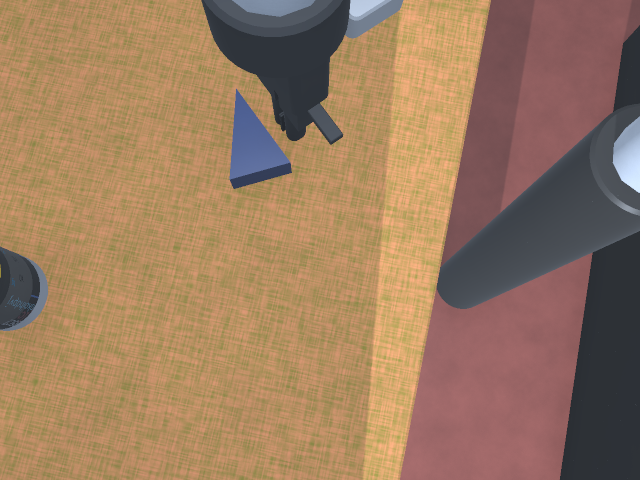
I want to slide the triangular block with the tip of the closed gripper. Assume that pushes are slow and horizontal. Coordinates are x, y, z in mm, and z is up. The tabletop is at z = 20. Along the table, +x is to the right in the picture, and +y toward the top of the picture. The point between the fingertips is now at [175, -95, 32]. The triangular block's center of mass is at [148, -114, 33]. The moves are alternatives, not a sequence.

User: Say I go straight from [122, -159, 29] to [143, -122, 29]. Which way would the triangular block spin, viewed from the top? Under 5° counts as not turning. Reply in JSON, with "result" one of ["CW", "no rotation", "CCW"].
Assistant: {"result": "no rotation"}

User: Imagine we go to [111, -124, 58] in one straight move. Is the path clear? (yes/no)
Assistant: no

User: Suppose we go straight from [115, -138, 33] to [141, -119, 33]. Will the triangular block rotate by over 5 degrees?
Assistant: Yes
